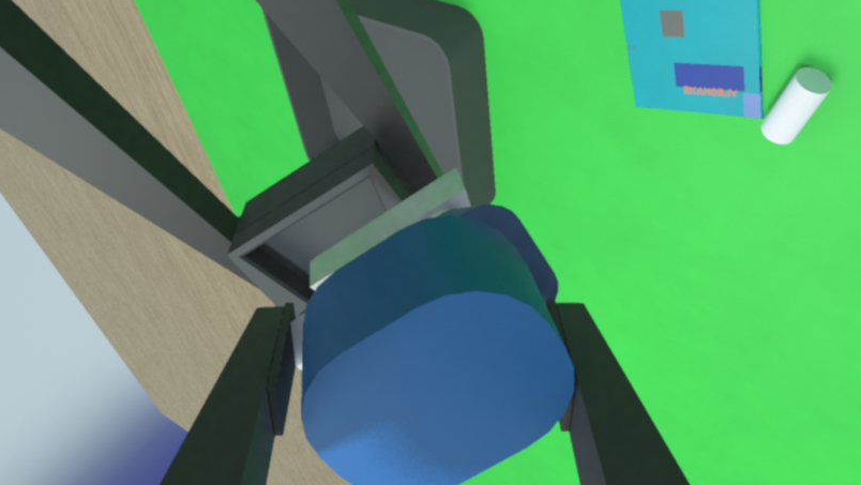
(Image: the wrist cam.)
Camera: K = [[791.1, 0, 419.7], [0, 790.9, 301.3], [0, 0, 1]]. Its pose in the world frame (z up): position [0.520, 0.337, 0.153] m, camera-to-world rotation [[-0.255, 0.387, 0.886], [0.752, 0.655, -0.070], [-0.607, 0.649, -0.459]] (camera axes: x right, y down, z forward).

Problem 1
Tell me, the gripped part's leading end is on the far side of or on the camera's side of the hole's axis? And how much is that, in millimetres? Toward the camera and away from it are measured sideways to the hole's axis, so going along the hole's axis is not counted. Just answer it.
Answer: Camera's side, 16 mm
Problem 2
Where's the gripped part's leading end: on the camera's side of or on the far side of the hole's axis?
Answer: Camera's side
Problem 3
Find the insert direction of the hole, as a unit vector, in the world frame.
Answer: [0.50, -0.44, -0.75]
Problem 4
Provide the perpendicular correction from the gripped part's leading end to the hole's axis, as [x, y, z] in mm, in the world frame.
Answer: [16.1, -4.9, 13.6]
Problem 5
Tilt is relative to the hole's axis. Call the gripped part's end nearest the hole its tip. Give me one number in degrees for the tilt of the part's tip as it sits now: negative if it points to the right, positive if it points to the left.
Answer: +6°
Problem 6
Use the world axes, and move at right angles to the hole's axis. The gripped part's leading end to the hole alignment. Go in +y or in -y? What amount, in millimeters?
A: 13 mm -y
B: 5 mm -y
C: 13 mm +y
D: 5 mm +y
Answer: B
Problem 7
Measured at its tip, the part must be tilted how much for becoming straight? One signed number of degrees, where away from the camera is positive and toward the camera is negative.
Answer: -4°
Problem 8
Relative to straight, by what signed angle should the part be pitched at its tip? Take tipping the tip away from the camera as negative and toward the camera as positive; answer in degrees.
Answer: +4°
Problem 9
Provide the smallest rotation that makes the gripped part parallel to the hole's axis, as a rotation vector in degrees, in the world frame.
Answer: [4, 5, 0]
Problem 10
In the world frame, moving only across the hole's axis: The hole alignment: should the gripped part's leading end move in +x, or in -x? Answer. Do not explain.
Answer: +x
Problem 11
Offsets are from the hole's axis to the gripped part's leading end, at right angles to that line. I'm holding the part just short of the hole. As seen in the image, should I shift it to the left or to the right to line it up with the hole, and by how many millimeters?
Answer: To the left, 14 mm
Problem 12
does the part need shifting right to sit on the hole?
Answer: no
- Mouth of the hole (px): (330, 249)
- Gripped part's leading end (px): (405, 244)
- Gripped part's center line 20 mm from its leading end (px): (418, 306)
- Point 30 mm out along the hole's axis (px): (316, 339)
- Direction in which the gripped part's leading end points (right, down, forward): [-0.11, -0.53, 0.84]
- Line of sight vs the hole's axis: 32°
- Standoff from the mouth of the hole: 22 mm
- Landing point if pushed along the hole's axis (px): (406, 186)
